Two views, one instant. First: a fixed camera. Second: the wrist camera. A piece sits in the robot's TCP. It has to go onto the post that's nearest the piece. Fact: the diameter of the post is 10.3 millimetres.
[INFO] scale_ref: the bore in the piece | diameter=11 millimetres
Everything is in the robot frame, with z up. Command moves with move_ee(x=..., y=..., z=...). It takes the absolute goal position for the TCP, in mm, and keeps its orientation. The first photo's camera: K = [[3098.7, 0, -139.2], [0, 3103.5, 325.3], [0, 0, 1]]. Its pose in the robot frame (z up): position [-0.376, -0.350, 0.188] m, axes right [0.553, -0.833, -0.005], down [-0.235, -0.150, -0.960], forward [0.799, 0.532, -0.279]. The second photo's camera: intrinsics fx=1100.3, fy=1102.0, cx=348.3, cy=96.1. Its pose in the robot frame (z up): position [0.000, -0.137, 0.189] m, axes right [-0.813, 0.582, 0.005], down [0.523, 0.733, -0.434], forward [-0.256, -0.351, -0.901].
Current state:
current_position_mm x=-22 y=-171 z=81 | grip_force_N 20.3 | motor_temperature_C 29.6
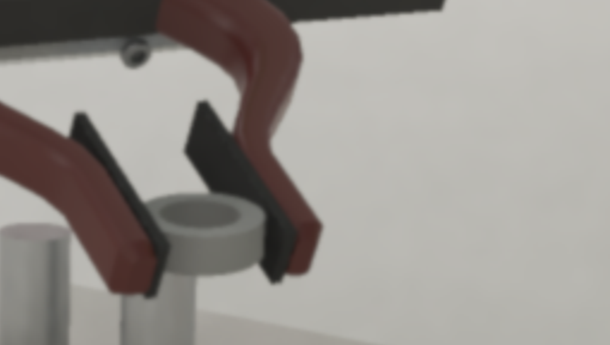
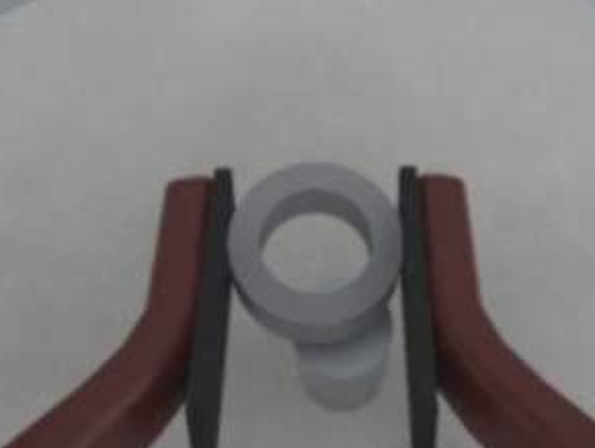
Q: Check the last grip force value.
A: 20.3 N
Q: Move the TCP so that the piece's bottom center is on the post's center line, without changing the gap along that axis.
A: move_ee(x=-21, y=-164, z=81)
